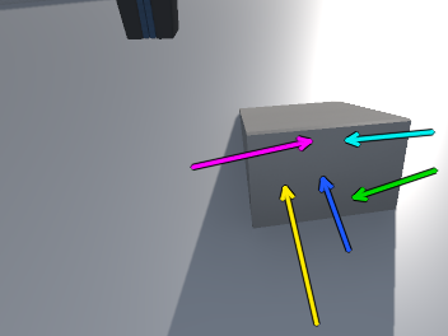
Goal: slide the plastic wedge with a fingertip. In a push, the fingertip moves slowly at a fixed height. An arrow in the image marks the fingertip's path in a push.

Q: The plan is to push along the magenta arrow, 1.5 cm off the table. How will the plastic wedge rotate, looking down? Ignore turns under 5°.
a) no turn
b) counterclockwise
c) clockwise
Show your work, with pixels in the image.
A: The push goes from (193, 167) to (309, 141).
In the image, it goes mostly right.
The center of mass is at (311, 143).
The push's line passes through the center of mass.
Pushing right, through the center of mass, slides it with almost no turn.
Answer: a
